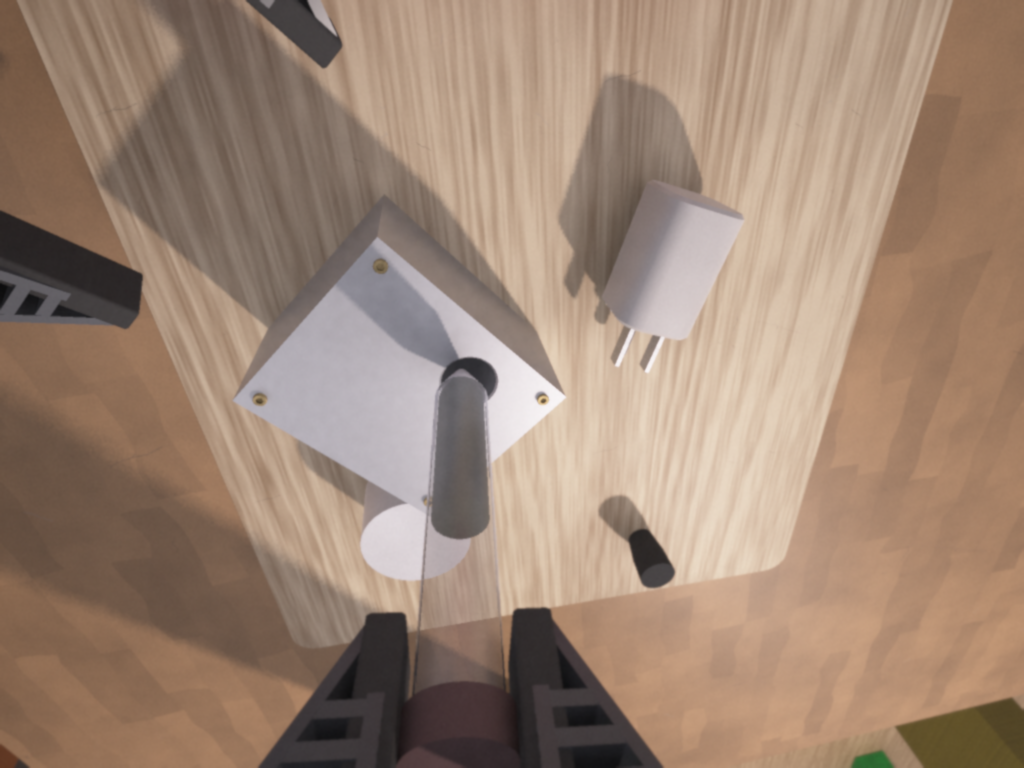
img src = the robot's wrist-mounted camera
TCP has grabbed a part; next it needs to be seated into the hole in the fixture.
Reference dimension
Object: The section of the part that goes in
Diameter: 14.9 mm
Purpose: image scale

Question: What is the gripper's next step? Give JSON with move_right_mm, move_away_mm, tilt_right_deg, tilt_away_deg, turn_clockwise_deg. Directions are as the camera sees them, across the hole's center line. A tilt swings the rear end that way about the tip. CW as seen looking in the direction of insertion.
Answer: {"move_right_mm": 1.8, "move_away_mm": 4.3, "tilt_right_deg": 5, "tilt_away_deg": -1, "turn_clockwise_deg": 0}
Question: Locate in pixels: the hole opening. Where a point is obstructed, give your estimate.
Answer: [468, 382]
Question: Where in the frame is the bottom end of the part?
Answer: [461, 374]
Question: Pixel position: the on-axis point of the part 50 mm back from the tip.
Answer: [460, 486]
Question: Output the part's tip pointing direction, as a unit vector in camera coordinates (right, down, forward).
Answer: [-0.08, -0.55, 0.83]
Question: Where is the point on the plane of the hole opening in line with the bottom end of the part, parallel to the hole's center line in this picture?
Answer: [461, 371]
